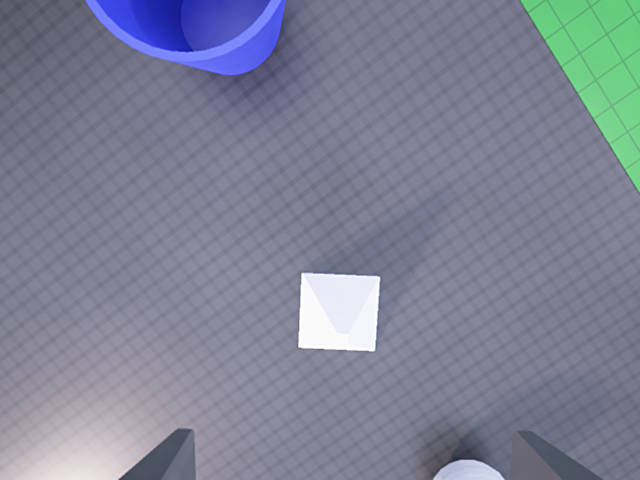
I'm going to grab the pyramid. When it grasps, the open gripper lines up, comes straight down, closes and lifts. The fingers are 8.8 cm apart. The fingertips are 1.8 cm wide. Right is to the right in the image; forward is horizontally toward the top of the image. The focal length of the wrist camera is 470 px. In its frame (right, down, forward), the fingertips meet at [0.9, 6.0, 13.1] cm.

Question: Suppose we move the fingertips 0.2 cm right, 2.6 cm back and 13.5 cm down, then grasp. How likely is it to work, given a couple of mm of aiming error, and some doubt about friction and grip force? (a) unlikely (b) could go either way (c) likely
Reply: b

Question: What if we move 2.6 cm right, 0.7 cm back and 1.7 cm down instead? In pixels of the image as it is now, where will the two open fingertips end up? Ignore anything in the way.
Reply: [291, 443] and [570, 445]

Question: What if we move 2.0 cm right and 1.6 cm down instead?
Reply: [272, 423] and [553, 425]

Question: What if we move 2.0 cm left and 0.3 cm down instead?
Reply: [126, 449] and [435, 451]

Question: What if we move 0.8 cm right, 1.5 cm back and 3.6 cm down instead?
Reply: [246, 431] and [491, 433]
